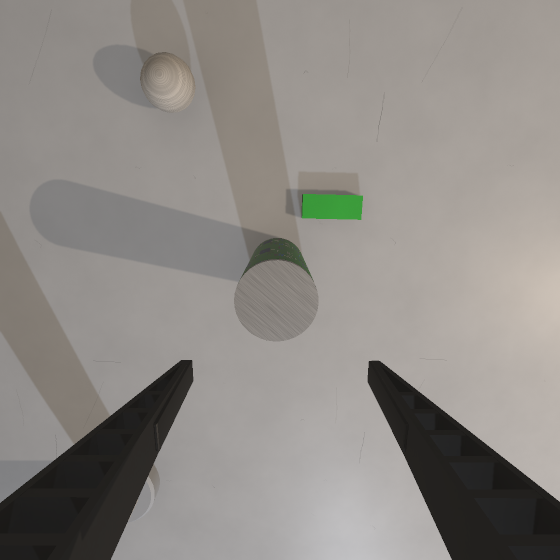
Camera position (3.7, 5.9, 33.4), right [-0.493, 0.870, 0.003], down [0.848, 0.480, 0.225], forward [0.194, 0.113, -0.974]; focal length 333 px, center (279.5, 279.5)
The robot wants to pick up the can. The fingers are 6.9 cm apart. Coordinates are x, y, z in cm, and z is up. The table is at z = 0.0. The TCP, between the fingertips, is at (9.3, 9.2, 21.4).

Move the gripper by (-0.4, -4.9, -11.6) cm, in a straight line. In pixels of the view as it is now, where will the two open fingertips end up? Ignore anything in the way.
(175, 255) and (271, 255)

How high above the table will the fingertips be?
9.7 cm

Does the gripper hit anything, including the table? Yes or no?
Yes

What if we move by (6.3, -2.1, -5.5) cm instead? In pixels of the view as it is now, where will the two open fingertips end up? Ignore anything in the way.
(136, 393) and (254, 393)

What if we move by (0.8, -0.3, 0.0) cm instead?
(176, 383) and (349, 383)
